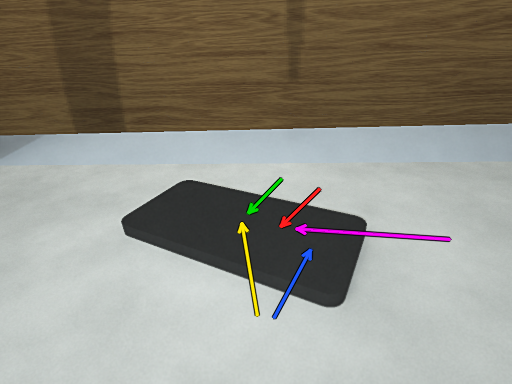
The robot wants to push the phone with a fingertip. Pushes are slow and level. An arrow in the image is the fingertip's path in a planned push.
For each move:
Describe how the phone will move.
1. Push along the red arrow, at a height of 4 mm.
It slides, and turns clockwise by about 15° (seen from above).
